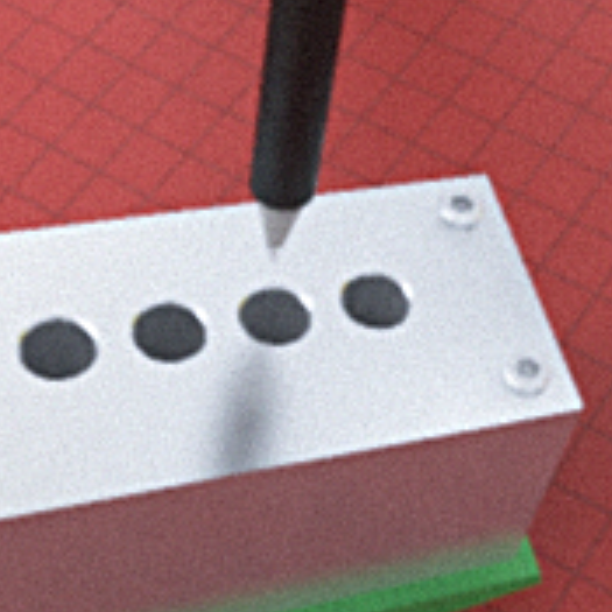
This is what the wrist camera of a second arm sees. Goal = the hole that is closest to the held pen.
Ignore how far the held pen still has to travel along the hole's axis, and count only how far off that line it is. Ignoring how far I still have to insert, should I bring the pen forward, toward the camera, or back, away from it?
I should bring it forward.

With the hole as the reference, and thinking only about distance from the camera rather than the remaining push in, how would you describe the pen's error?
Further from the camera than the target

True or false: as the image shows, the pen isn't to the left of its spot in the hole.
False
